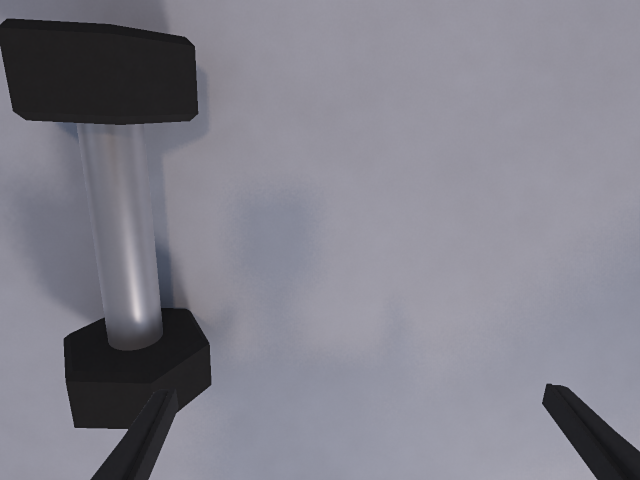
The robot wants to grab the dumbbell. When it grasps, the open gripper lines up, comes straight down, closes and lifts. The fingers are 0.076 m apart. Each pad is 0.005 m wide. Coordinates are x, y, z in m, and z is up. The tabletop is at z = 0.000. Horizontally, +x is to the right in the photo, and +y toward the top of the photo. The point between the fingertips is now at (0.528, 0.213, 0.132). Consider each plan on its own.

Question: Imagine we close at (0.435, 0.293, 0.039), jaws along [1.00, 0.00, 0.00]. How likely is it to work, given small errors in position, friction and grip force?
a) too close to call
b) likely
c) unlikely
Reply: c

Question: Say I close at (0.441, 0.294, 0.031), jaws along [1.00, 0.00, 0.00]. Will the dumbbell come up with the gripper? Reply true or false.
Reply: false

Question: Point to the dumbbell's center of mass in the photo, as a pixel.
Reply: (124, 236)
